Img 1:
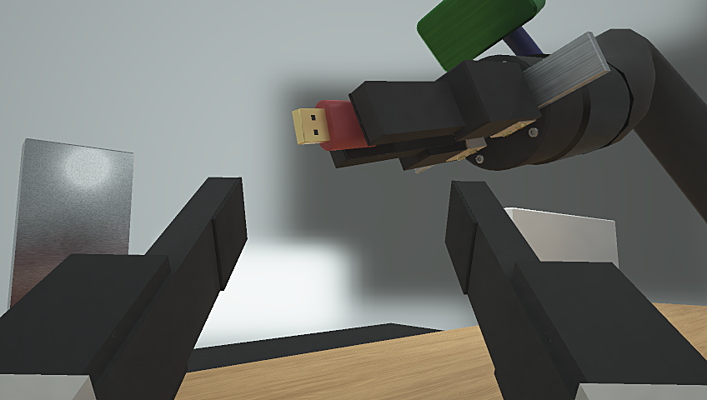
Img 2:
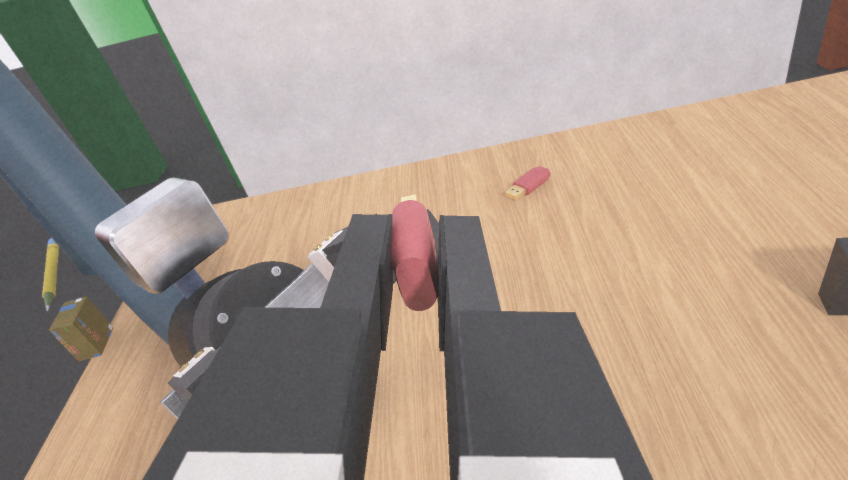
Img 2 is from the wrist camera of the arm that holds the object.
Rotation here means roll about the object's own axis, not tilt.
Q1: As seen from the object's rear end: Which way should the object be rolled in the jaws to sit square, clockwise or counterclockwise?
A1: clockwise
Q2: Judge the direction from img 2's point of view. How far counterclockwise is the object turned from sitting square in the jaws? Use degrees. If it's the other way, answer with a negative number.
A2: 14
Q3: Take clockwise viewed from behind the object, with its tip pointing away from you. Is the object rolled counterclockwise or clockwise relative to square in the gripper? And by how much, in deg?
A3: counterclockwise, 14 degrees
